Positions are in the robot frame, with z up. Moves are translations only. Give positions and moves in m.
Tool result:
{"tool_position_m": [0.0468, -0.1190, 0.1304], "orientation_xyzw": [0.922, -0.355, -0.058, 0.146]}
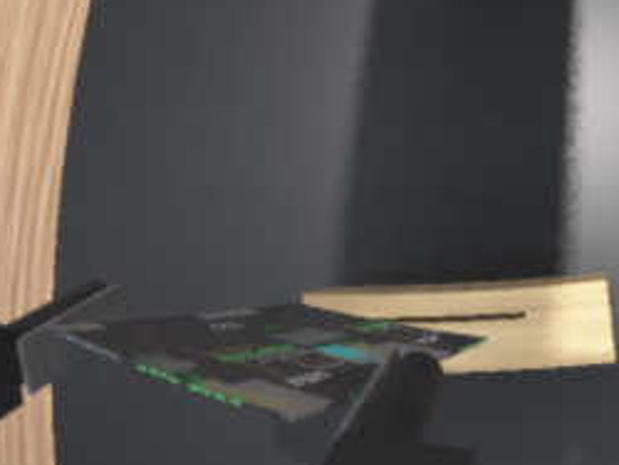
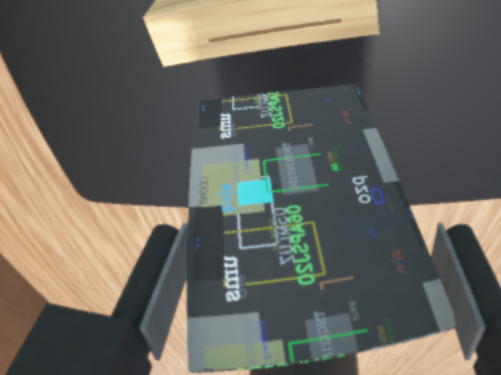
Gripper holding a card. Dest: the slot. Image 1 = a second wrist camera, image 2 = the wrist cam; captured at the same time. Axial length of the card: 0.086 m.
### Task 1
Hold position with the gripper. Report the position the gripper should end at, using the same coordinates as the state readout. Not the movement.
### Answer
[0.0468, -0.1190, 0.1304]
